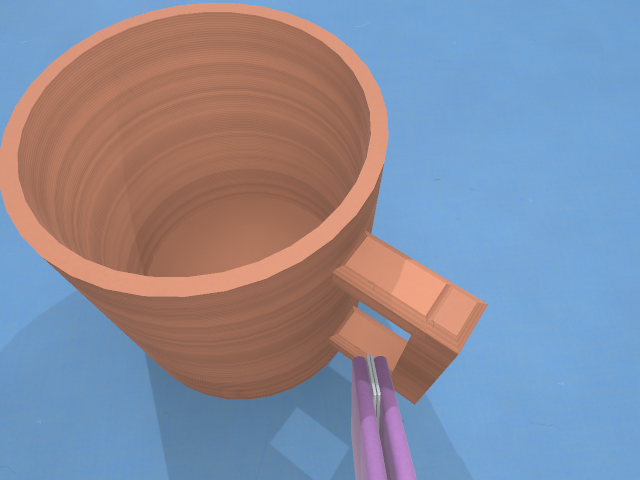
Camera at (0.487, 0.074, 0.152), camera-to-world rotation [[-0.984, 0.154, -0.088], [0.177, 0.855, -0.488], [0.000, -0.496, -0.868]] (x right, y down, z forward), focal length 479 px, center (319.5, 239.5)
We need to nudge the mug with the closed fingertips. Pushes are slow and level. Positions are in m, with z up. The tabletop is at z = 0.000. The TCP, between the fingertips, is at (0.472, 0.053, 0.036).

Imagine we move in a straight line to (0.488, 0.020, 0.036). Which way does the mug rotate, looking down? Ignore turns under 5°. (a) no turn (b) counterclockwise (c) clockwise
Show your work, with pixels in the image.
The push goes from (368, 396) to (278, 282).
In the image, it goes mostly up.
The center of mass is at (250, 247). Projected to the push's height, it's at (249, 243).
The push's line passes through the center of mass.
Pushing up, through the center of mass, slides it with almost no turn.
Answer: a
